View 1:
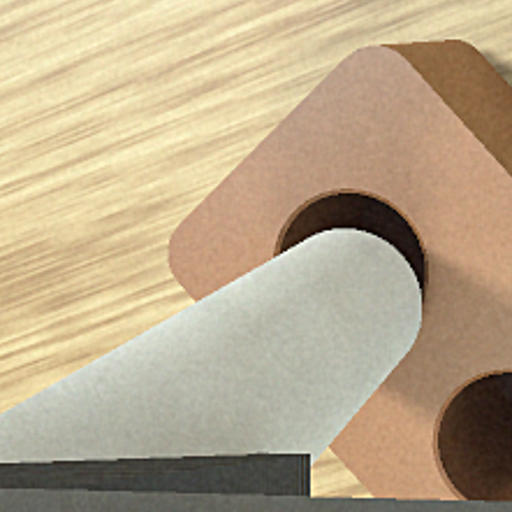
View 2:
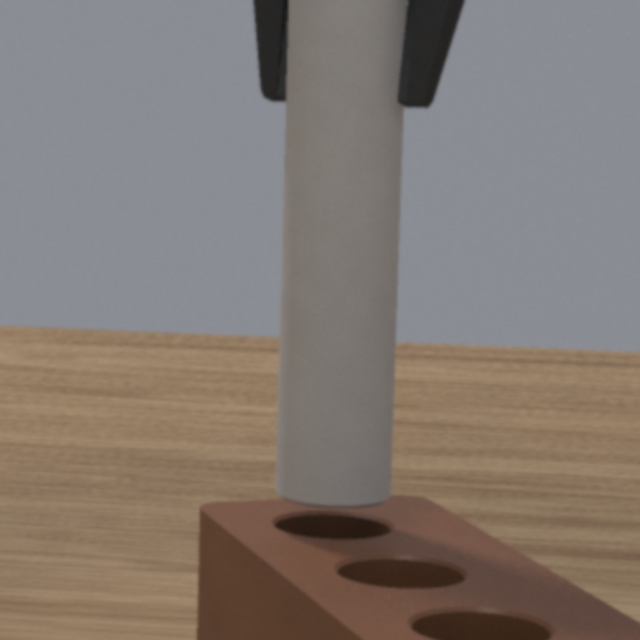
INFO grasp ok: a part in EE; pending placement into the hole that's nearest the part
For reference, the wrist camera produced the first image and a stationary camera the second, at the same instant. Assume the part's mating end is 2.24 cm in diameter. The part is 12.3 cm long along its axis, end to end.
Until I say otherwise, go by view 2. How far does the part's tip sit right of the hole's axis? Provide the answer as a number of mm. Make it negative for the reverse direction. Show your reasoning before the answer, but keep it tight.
Leading end at (332, 497), hole at (332, 524)
Gap along the axis ≈ 6.4 mm
Pushed straight in, it lands at (331, 529)
Its miss has a component of 1.1 px left
Scale that way ≈ 5.13 px/mm
Offset = 1.1 / 5.13 = 0.2 mm
=> -0.2

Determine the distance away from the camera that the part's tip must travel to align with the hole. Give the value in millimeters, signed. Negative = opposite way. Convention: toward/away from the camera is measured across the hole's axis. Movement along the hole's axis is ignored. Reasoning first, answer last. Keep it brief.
View 2: leading end at (332, 497), hole at (332, 524)
View 1: leading end at (349, 303), hole at (350, 269)
Let g be the gap along the axis, d the offset away from view 2's camera, and s the offset to the right in view 2
s ≈ -0.2 mm
In view 2 it looks 5.2 mm out along the axis: 0.97 g + 0.23 d = 5.2
In view 1 it looks 3.9 mm across the axis (down is positive): -0.97 d + 0.24 s = 3.9
Solving: g = 6.3 mm, d = -4.1 mm
=> +4.1
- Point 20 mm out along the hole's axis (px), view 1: (313, 295)
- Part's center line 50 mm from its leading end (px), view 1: (236, 397)
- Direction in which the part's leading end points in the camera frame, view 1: [0.19, -0.22, 0.95]
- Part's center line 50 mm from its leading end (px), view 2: (340, 242)
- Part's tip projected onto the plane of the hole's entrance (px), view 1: (359, 294)

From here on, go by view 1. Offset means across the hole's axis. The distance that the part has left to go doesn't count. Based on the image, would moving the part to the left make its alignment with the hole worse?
No

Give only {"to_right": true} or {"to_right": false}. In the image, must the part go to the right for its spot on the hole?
{"to_right": false}
